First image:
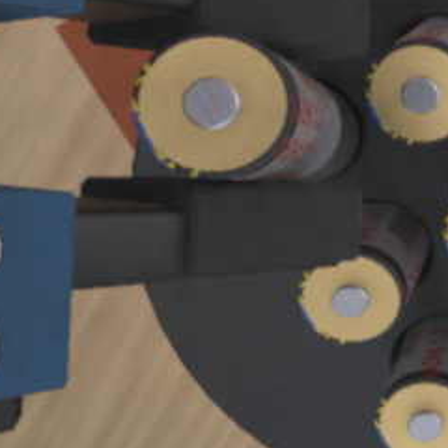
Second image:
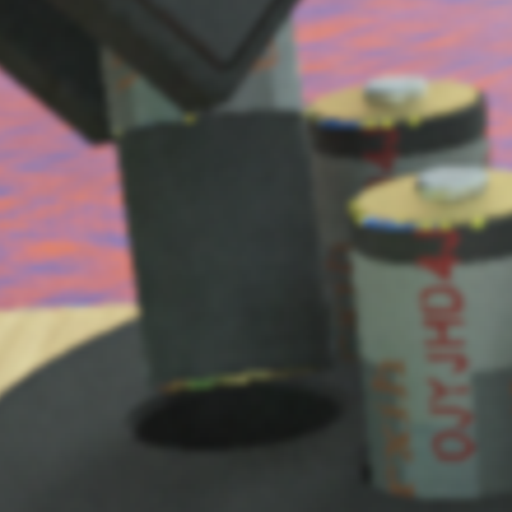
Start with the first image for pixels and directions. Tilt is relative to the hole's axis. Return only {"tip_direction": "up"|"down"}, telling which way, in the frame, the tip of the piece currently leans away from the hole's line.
{"tip_direction": "down"}

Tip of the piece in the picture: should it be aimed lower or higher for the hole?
higher

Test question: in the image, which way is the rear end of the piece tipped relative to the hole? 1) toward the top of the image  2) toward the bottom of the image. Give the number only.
1

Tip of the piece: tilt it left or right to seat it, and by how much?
Right by 6.6°

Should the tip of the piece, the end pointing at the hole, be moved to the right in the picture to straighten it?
Yes
